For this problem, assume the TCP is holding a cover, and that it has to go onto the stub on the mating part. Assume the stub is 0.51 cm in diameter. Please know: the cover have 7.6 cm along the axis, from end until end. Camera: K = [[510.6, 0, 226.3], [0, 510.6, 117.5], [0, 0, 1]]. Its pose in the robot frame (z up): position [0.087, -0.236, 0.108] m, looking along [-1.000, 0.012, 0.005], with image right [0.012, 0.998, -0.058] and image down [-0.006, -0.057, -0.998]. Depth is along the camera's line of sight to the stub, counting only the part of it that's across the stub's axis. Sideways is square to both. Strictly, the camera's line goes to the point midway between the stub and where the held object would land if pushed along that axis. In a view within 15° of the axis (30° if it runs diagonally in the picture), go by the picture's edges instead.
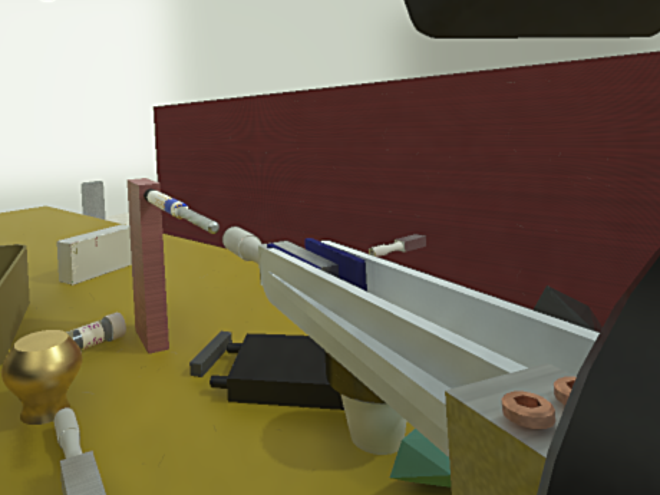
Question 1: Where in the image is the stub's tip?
(214, 228)

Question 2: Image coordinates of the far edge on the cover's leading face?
(243, 243)

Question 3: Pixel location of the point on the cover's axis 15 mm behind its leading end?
(246, 246)

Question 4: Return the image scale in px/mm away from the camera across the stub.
2.2

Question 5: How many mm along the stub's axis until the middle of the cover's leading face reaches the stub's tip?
8 mm

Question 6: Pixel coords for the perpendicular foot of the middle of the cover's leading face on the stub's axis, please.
(221, 231)

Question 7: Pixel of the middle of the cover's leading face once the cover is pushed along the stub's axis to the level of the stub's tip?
(227, 235)

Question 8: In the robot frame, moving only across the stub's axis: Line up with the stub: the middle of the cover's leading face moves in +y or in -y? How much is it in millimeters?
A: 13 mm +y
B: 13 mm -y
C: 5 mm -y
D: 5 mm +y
C

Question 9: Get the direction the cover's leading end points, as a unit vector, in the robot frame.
[-0.95, -0.30, -0.01]

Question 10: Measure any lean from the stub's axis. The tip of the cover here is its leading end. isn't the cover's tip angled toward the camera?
no

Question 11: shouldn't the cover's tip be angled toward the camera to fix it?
yes

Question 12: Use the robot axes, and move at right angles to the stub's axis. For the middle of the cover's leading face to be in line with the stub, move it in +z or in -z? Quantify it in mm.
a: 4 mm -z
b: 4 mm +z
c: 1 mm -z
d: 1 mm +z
b

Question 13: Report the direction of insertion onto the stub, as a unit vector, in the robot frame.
[-0.94, -0.35, 0.00]

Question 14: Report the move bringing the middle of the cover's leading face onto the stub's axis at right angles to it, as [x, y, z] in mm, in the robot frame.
[1.9, -5.2, 3.7]

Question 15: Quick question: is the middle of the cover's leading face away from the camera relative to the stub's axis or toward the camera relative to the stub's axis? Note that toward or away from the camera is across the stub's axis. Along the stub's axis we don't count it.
Away

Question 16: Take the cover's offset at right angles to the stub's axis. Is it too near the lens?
No

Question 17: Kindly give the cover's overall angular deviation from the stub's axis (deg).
3
